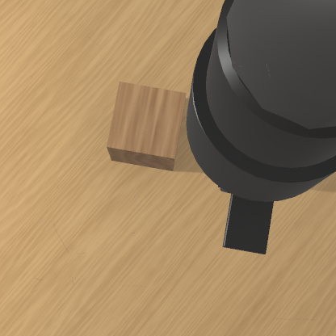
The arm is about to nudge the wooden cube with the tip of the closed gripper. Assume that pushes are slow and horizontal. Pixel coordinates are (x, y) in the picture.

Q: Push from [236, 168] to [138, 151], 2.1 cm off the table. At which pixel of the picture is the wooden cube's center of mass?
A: [147, 128]

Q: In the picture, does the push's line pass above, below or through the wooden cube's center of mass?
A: Below it

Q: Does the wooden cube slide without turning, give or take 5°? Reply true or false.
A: false
